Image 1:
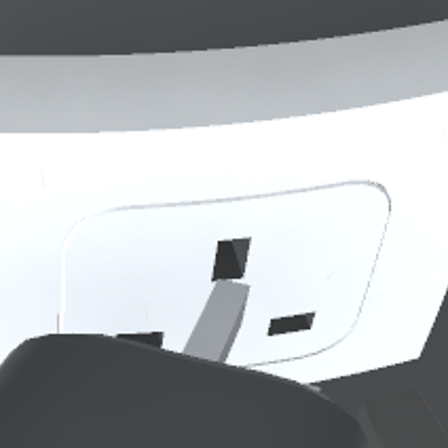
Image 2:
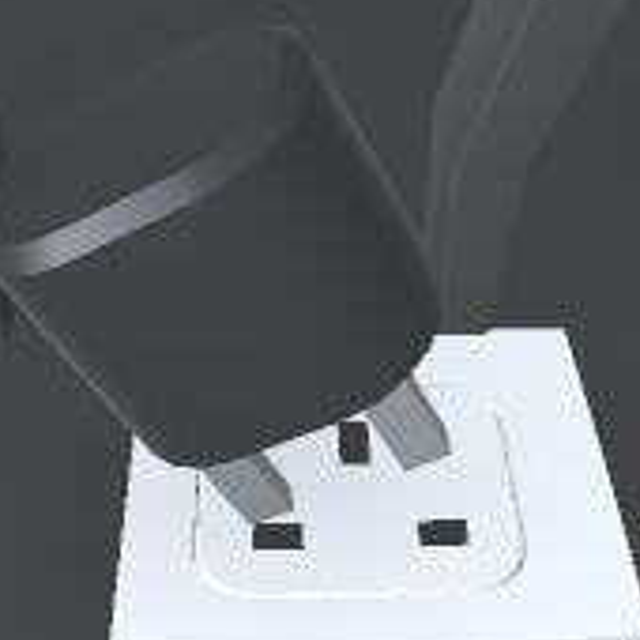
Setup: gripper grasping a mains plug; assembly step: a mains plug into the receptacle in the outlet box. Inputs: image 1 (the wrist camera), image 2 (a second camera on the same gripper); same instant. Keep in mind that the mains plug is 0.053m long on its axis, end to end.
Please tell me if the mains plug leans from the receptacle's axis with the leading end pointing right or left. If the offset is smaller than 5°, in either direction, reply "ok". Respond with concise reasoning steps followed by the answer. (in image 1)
Leading end at (223,333)
10 mm back along its center line: (198,389)
If it were straight, that would be at (238,390)
The difference has a component of 39.1 px left
At about 8.69 px/mm, that's 39.1 / 8.69 = 4.5 mm
Its rear end leans asin(4.5 / 10) = 27° that way, so its leading end points right
Answer: Right

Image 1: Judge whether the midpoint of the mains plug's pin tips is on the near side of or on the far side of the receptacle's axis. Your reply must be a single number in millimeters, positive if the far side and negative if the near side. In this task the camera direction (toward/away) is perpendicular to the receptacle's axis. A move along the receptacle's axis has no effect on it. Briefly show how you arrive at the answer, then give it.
Image 1: leading end at (223,333), receptacle at (224,295)
Image 2: leading end at (344,428), receptacle at (357,481)
Let g be the gap along the axis, d the offset away from image 1's camera, and s the offset to the right in image 1
s ≈ -1.4 mm
In image 1 it looks 5.3 mm out along the axis: 0.77 g + 0.64 d = 5.3
In image 2 it looks 7.0 mm out along the axis: 0.66 g - 0.7 d + 0.27 s = 7.0
Solving: g = 8.8 mm, d = -2.3 mm
Answer: -2.3

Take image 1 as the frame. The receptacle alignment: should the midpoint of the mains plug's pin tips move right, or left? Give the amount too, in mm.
Right, 1.4 mm
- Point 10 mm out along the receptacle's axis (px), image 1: (238,346)
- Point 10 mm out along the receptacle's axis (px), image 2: (360,431)
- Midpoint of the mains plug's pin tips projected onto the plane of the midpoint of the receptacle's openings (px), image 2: (342,472)
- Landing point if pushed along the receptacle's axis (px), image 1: (211,288)

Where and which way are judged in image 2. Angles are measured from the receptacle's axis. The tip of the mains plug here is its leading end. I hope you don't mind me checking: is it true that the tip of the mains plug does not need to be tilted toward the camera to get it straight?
No

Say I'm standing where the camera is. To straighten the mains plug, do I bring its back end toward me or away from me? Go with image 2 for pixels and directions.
Away
